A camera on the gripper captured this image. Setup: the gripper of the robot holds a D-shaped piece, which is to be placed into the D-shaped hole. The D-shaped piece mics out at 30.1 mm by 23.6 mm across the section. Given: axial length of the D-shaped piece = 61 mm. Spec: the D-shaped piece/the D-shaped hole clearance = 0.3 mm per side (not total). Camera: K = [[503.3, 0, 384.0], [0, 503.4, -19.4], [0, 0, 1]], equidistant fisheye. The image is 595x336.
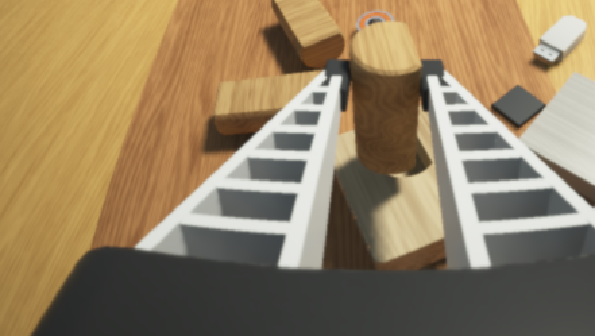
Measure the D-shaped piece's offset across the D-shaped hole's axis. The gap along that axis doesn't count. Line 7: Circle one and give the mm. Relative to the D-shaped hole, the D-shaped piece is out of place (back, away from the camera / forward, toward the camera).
Forward, toward the camera, 6.9 mm

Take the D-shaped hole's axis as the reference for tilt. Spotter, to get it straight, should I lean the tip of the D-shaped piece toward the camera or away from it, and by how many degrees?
Away from the camera, 2°

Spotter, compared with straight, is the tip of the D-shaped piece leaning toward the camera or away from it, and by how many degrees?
Toward the camera, 2°

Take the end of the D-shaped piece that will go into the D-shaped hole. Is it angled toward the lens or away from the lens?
Toward the lens

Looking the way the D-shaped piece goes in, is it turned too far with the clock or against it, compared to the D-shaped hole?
With it

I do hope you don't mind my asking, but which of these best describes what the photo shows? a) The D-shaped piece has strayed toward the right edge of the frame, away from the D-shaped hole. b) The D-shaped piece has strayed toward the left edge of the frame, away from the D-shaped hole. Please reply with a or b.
b

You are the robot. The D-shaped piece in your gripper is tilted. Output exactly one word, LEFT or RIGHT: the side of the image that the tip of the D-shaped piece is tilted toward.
LEFT

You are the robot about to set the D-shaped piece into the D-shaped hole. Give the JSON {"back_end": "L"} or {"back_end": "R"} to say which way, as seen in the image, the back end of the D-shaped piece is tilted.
{"back_end": "R"}

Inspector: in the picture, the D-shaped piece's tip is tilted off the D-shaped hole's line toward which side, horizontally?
Left
